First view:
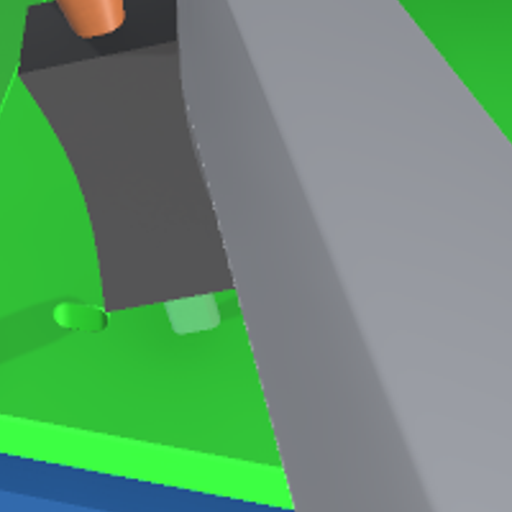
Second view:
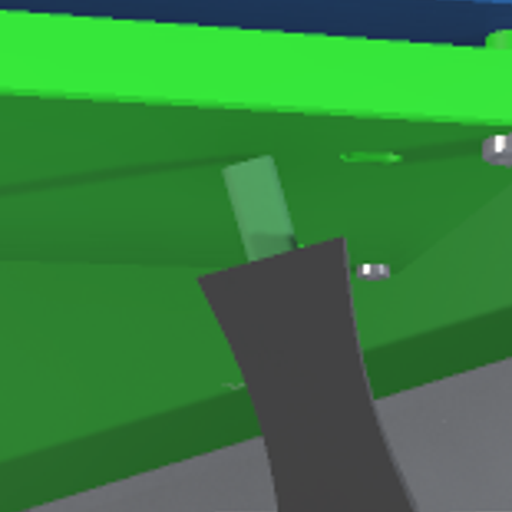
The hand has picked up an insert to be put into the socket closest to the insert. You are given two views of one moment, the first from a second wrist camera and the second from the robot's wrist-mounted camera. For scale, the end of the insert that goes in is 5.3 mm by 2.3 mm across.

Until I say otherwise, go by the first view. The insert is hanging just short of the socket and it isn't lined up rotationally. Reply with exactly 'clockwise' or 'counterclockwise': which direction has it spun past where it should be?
counterclockwise
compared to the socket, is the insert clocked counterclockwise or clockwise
counterclockwise
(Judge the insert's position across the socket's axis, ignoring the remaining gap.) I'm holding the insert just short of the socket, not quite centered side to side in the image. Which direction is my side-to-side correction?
Leftward.
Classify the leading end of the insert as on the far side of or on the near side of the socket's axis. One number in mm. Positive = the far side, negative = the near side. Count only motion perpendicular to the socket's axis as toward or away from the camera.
-1.4
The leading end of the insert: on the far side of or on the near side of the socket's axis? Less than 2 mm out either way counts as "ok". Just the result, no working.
ok
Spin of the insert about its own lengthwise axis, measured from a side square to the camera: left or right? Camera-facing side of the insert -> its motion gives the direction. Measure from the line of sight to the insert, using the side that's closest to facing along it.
Left
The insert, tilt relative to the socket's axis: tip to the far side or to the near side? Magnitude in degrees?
Near side, 9°
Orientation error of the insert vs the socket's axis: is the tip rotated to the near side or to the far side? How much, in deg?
Near side, 9°
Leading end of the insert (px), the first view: (196, 324)
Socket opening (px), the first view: (81, 317)
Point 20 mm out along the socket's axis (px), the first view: (76, 193)
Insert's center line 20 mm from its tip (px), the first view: (150, 182)
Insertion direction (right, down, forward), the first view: [0.00, 0.78, 0.62]
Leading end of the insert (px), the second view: (247, 162)
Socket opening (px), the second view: (371, 157)
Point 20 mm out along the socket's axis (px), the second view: (373, 358)
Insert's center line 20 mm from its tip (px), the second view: (303, 359)
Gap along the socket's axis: 0.8 mm
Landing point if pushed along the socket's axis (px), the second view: (246, 153)
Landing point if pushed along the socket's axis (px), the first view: (196, 328)
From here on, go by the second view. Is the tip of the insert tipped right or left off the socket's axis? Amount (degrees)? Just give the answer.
Left, 15°
